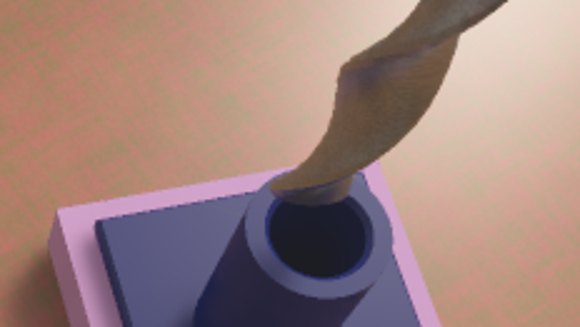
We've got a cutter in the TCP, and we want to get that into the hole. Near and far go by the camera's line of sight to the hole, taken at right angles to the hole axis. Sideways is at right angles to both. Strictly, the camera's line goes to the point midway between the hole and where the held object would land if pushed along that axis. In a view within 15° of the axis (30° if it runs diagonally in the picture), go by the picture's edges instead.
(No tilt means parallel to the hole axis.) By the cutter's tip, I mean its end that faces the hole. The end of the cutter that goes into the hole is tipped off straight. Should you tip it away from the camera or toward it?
away
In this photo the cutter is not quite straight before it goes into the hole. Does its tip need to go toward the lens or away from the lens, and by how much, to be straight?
Away from the lens, 3°
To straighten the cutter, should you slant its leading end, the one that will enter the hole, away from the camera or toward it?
away
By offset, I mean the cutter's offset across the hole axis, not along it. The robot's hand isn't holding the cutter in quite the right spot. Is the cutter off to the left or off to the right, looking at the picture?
It's off to the left.
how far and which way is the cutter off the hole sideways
4.4 mm left
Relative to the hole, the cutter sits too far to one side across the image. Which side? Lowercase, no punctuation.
left
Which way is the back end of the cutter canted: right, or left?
It's canted right.
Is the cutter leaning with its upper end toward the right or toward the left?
Its upper end is leaning toward the right.
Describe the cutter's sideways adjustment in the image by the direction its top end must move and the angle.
Left, 3°
